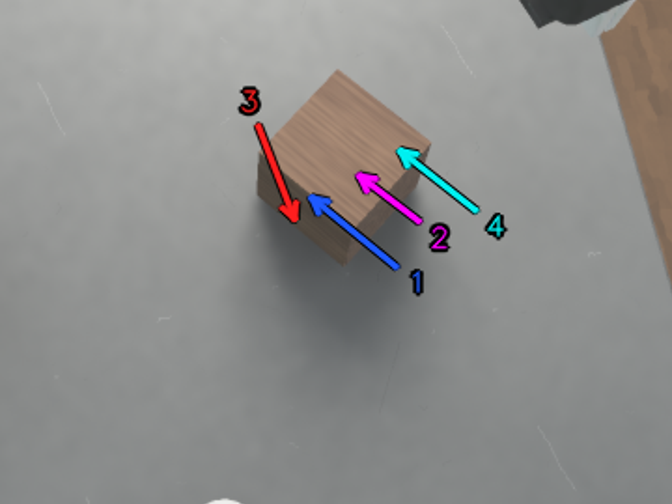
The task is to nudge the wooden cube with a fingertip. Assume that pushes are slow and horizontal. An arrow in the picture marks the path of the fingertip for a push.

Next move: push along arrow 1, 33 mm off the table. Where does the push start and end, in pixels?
From (396, 266) to (311, 197)

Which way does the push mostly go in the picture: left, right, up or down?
left

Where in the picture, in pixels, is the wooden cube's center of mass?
(340, 169)

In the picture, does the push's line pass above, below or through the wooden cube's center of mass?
Below it

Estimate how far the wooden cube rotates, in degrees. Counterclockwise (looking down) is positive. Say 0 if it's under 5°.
-39
